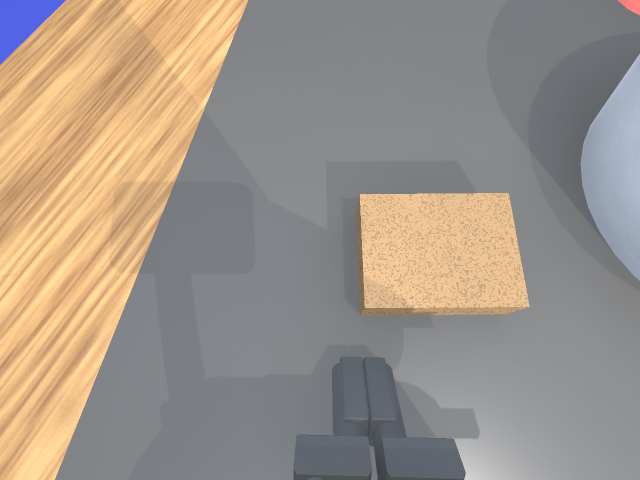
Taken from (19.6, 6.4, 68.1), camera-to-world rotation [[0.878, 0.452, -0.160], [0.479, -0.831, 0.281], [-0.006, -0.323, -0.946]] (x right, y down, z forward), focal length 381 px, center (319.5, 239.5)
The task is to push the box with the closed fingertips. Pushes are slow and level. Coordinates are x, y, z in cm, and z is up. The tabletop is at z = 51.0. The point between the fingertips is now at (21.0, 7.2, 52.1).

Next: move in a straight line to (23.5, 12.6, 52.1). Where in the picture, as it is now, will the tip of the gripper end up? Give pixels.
(470, 279)

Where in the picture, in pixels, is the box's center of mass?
(433, 254)

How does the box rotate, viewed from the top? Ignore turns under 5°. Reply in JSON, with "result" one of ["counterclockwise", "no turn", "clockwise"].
{"result": "counterclockwise"}

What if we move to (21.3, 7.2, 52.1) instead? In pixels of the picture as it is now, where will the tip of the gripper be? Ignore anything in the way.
(367, 372)

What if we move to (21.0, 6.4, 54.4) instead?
(358, 390)
